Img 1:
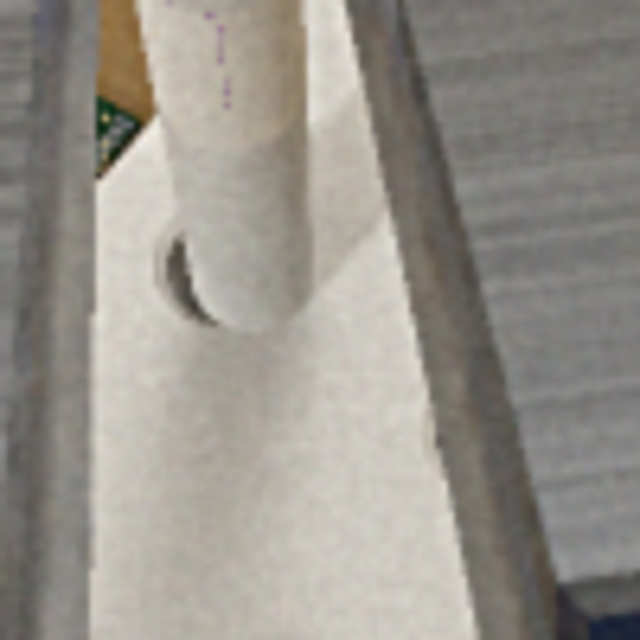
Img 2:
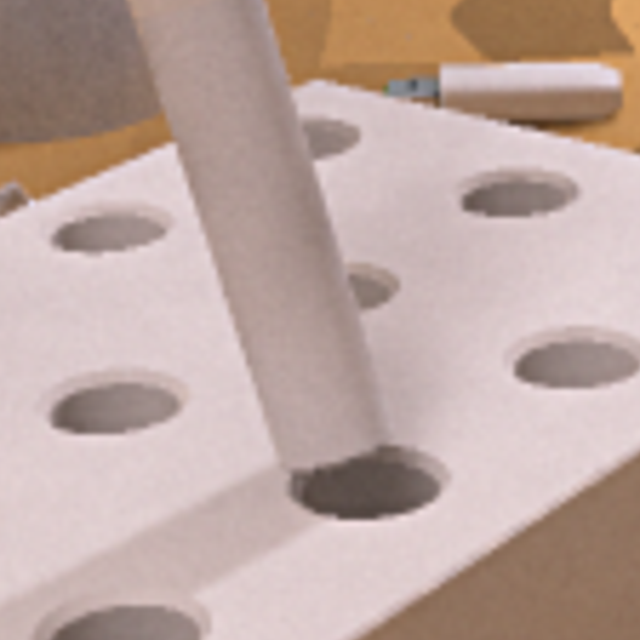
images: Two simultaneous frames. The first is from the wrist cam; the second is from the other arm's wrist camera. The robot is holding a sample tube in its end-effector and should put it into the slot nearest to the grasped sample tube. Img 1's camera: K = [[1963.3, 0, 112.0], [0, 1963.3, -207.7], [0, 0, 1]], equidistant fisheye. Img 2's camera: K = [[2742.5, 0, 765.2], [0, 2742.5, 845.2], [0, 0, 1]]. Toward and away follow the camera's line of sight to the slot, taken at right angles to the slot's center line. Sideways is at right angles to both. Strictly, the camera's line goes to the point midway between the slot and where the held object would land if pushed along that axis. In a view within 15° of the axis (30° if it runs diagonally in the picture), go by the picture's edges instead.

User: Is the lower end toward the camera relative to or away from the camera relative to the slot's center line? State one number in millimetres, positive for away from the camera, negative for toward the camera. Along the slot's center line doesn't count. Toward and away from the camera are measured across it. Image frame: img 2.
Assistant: 5.1
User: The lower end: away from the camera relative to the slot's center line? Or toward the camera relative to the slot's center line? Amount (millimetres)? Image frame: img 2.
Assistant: 5.1 mm away
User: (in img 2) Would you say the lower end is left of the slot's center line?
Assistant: yes
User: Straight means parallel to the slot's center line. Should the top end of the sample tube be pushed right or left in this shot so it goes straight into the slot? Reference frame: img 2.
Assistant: Right.
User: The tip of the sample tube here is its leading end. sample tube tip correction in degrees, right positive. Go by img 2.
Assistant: -11
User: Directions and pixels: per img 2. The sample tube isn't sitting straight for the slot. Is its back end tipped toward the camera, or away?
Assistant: Away
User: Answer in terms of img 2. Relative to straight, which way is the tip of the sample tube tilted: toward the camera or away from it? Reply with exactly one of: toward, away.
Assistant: toward
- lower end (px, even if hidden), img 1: [252, 277]
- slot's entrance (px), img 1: [228, 254]
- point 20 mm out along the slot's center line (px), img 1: [185, 173]
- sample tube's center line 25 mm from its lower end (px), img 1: [244, 201]
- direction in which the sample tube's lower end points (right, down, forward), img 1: [0.10, 0.56, 0.82]
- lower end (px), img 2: [338, 452]
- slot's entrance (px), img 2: [369, 481]
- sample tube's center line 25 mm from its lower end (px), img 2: [278, 259]
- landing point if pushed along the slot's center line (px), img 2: [340, 465]
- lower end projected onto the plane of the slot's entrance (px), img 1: [256, 284]
